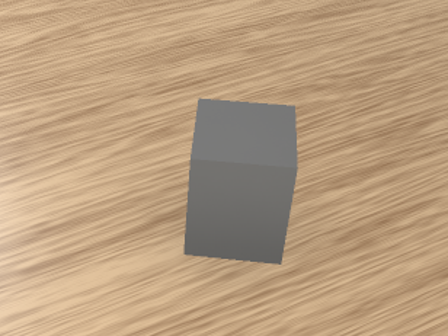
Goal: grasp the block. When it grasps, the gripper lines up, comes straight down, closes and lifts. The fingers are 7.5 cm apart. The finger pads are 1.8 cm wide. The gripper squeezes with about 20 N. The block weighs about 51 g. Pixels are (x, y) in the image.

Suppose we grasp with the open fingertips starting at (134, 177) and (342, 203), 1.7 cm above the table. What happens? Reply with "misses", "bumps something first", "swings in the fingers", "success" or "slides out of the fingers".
success
